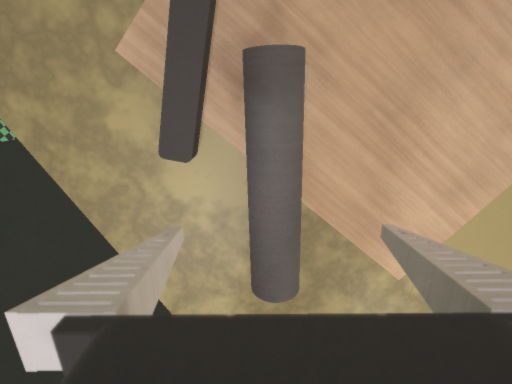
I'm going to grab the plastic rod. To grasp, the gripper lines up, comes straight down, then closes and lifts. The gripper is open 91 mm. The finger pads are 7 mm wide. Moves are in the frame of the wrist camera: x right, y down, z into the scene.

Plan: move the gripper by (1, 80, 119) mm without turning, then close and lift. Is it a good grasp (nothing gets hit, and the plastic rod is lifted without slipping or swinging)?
No.

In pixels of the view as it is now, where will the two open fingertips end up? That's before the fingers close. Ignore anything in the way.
(218, 303) and (322, 303)
